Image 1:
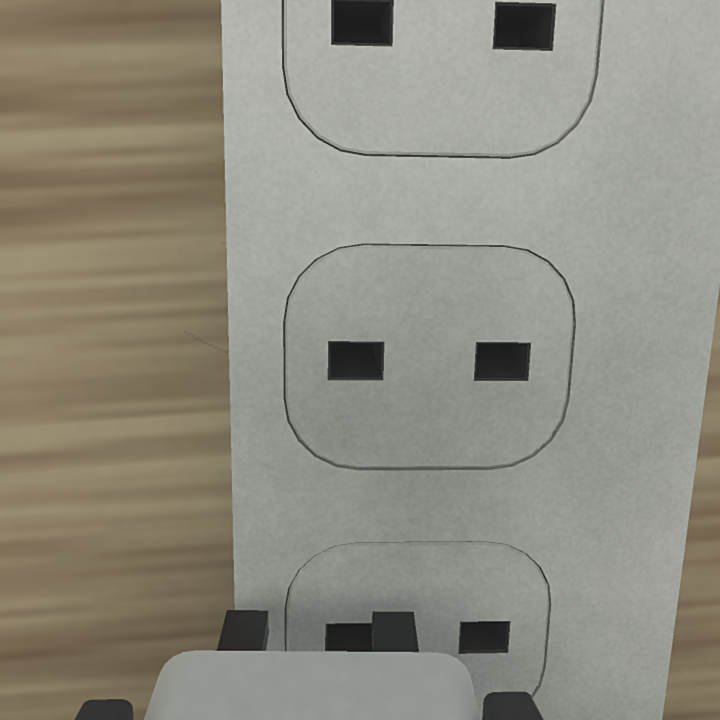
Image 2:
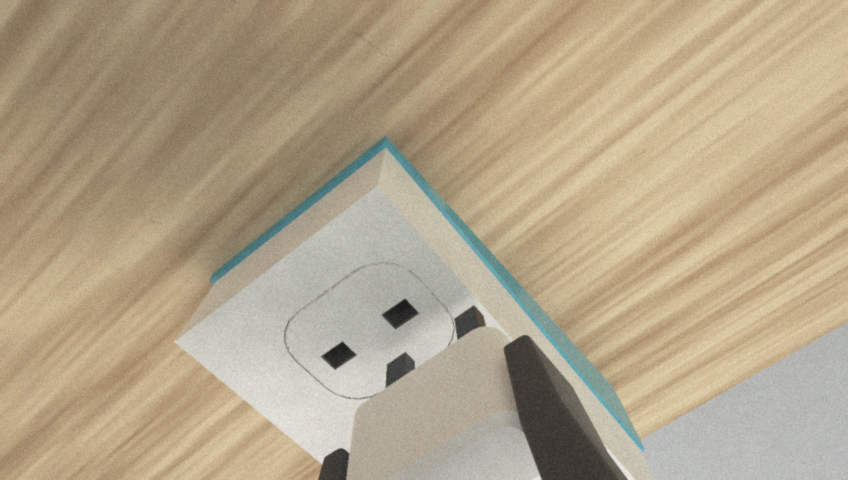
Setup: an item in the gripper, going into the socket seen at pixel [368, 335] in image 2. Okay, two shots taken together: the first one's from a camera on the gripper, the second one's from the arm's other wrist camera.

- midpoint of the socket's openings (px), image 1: (417,638)
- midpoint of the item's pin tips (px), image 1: (320,620)
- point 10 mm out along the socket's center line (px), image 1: (425,675)
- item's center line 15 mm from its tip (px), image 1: (317,681)
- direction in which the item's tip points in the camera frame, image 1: [-0.02, -0.27, 0.96]
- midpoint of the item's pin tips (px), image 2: (434,339)
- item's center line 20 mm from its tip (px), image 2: (438,391)
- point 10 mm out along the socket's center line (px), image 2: (365,358)
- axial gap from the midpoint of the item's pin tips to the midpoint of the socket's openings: 7 mm
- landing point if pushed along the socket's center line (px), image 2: (433,323)
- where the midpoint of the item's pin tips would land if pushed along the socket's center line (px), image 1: (320,596)
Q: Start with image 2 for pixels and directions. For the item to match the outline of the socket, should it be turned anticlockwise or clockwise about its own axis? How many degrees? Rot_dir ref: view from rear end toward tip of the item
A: 0.0°
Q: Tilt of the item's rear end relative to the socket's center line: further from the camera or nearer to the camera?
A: nearer
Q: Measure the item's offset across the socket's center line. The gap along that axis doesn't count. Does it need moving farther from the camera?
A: Yes.
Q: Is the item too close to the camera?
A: Yes.
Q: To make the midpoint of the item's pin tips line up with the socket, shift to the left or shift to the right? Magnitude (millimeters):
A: 17 mm left
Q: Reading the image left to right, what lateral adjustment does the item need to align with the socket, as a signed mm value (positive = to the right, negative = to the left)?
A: -17 mm
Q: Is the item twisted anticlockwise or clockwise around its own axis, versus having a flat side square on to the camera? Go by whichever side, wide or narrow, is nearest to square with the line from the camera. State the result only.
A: anticlockwise
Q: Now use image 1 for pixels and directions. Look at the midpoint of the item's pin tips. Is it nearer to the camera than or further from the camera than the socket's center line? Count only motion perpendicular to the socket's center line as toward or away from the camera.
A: nearer
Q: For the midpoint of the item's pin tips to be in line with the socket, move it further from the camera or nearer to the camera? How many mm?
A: 10 mm further
